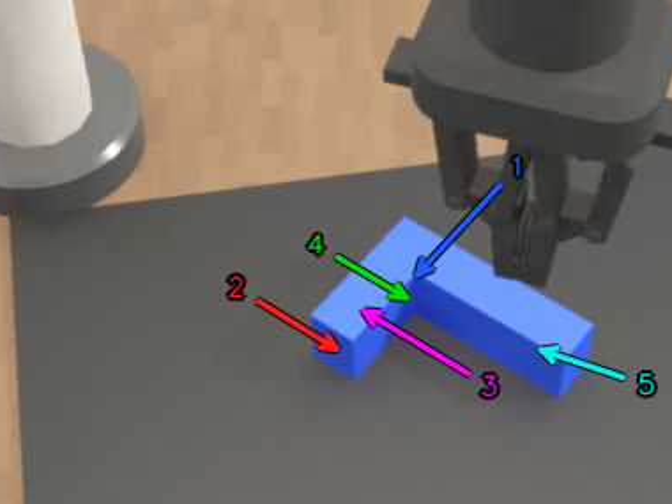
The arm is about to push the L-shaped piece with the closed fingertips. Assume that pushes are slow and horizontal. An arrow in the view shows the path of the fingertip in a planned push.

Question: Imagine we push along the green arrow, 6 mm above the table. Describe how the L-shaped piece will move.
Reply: It slides along with almost no turn.
